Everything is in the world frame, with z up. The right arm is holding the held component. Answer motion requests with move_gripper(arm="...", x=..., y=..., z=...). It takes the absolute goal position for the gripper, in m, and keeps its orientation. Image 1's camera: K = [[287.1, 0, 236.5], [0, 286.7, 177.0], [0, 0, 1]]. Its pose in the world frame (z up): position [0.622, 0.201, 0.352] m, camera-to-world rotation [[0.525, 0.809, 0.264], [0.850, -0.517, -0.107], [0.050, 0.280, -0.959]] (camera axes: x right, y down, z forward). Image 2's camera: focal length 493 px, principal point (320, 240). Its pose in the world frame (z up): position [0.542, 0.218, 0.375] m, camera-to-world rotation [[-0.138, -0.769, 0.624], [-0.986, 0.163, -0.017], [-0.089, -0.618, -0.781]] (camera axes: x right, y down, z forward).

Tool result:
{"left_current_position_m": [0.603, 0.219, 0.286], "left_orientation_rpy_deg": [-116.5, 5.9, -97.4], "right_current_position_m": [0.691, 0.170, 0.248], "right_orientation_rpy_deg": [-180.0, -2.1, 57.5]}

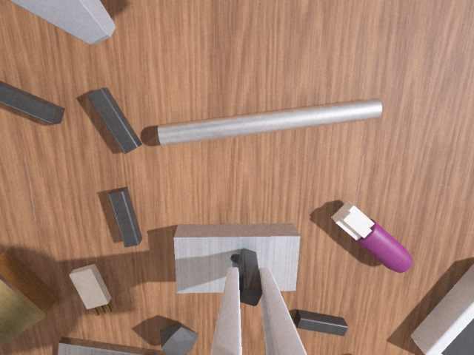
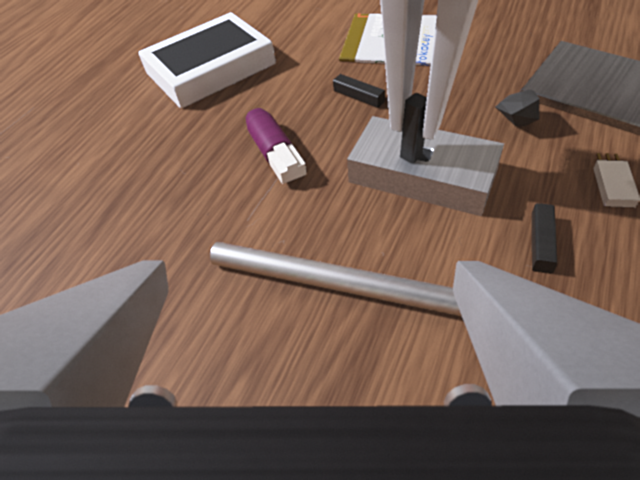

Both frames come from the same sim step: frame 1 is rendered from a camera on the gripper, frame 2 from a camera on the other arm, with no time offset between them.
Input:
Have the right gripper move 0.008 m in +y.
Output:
move_gripper(arm="right", x=0.691, y=0.178, z=0.248)
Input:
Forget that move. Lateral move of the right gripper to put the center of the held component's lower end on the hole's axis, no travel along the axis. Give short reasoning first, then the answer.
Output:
Now at [0.691, 0.170, 0.248]
Move by [0.001, -0.005, 0.000]
x: 0.691 + 0.001 = 0.692
y: 0.170 - 0.005 = 0.165
z: 0.248 + 0.000 = 0.248
So: move_gripper(arm="right", x=0.692, y=0.165, z=0.248)
